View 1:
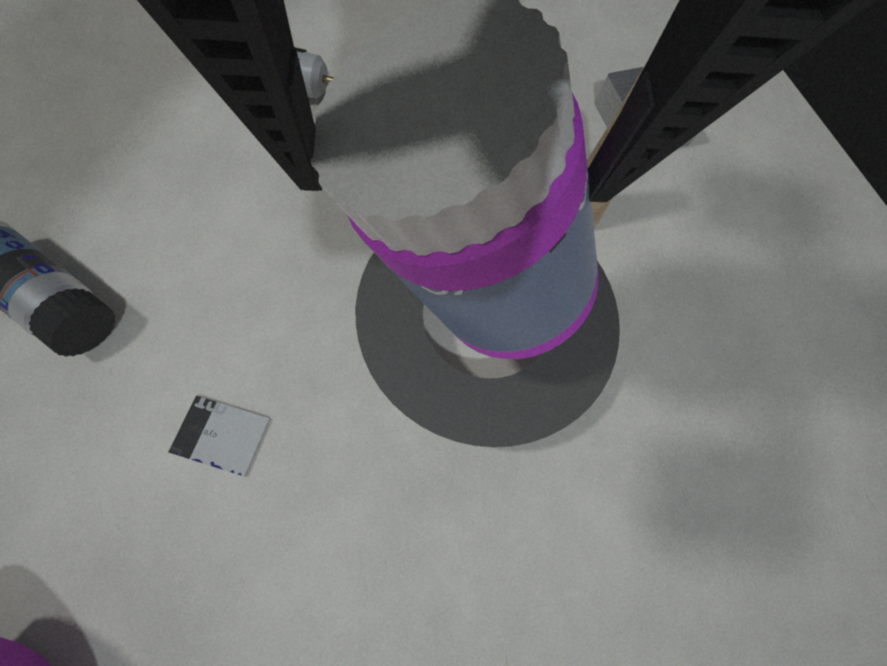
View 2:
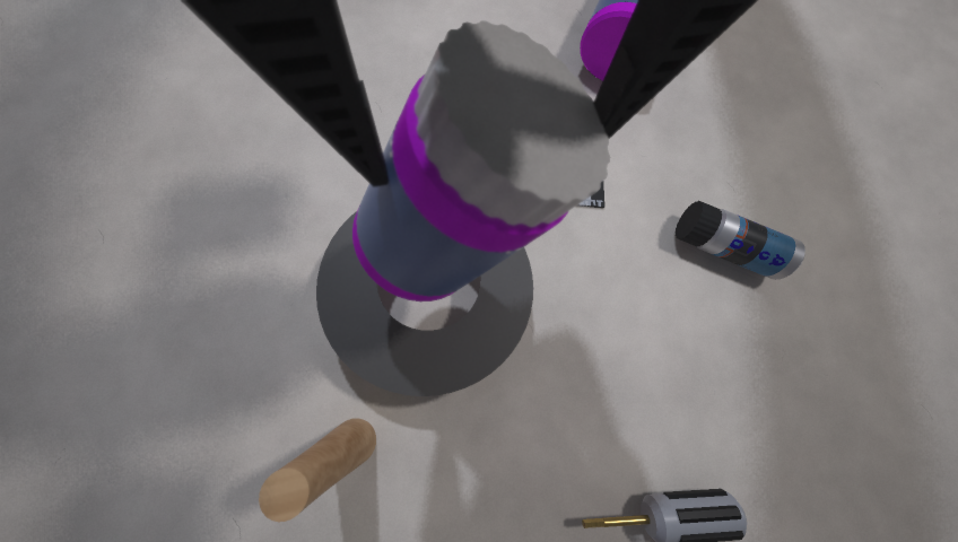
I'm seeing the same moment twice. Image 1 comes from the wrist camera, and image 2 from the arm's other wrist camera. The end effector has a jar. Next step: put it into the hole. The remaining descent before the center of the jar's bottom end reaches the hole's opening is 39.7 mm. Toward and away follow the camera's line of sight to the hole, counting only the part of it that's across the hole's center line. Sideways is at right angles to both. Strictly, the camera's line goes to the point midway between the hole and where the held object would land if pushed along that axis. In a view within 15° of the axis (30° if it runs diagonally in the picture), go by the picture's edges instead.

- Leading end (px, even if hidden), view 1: (516, 285)
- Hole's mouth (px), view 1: (487, 315)
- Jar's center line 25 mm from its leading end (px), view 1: (497, 247)
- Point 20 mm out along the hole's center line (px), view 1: (496, 294)
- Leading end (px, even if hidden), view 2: (416, 242)
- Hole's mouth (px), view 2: (429, 278)
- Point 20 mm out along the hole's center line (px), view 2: (427, 267)
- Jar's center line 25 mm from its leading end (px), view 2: (441, 214)
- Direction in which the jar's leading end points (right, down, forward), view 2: [-0.48, 0.33, 0.82]
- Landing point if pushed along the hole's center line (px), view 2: (422, 269)
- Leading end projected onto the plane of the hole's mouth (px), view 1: (493, 328)
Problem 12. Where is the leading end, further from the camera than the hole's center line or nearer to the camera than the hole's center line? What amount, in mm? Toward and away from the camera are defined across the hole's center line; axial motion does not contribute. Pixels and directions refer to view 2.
Further, 5.5 mm
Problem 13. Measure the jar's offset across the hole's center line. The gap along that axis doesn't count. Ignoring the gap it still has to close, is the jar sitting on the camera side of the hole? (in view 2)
No
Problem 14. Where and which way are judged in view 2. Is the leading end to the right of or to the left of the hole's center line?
Left
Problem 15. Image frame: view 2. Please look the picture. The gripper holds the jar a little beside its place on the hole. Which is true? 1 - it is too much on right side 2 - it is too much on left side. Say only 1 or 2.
2
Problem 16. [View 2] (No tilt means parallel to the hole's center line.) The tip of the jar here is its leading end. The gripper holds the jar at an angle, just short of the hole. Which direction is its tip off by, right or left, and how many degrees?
Left, 24 degrees
